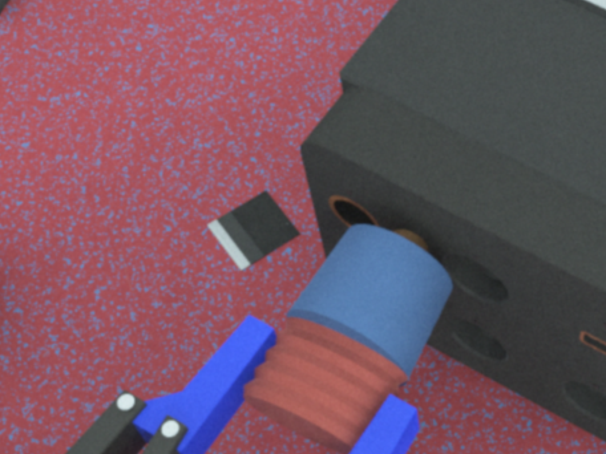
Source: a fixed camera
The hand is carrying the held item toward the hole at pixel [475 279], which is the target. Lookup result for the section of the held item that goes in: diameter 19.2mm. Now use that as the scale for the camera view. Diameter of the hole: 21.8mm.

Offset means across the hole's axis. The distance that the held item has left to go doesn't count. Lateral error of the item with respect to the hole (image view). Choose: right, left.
Left

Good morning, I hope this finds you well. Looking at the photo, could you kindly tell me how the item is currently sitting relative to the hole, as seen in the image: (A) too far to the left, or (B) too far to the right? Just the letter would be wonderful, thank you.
A

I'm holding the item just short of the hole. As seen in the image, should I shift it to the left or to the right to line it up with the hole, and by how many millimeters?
To the right, 22.4 mm

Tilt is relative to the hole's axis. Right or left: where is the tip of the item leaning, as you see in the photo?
left
